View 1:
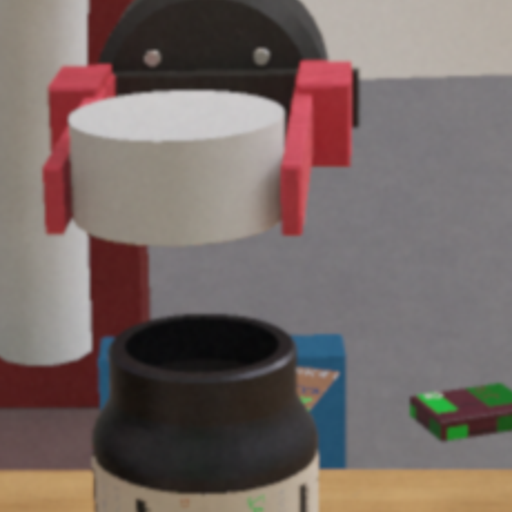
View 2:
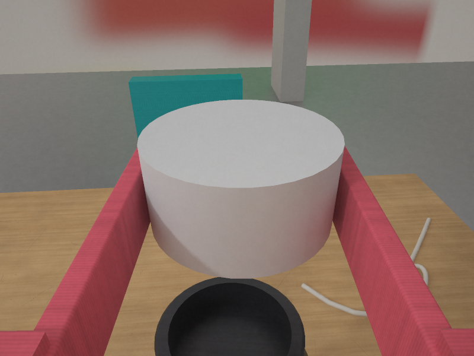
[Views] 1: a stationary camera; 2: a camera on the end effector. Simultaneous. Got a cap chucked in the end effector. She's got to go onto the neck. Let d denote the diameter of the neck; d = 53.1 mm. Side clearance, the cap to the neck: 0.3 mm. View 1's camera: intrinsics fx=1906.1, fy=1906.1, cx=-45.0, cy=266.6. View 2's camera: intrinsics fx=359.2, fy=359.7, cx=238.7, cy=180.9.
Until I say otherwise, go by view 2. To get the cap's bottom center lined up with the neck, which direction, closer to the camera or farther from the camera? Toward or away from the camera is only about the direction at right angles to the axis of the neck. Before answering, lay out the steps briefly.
View 2: bottom at [241, 212], neck at [229, 328]
View 1: bottom at [178, 215], neck at [201, 344]
Let g be the gap along the axis, d the offset away from view 2's camera, and s the offset to the right in view 2
s ≈ 4.6 mm
In view 2 it looks 34.5 mm out along the axis: 0.6 g + 0.8 d - 0.02 s = 34.5
In view 1 it looks 35.0 mm out along the axis: 0.93 g - 0.36 d + 0.03 s = 35.0
Solving: g = 42.0 mm, d = 11.7 mm
Answer: Closer
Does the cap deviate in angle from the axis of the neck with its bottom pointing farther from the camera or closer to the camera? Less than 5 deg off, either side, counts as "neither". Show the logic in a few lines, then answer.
If it were straight, the cap would be seen about 54° from end-on
It's seen about 53° from end-on
Its upper end leans 54 - 53 = 1° closer to the camera, so its bottom points farther from the camera
Answer: neither
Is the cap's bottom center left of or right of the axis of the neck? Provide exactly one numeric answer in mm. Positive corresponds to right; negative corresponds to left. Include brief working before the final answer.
Bottom at [241, 212], neck at [229, 328]
Gap along the axis ≈ 41.9 mm
Pushed straight on, it lands at [241, 301]
Its miss has a component of 12.5 px right
Scale that way ≈ 2.71 px/mm
Offset = 12.5 / 2.71 = 4.6 mm
Answer: 4.6
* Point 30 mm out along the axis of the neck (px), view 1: [199, 243]
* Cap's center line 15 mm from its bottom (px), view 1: [176, 161]
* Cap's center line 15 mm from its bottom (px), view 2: [240, 172]
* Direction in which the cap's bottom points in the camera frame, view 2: [0.01, 0.85, 0.53]
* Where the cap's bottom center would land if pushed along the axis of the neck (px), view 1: [182, 359]
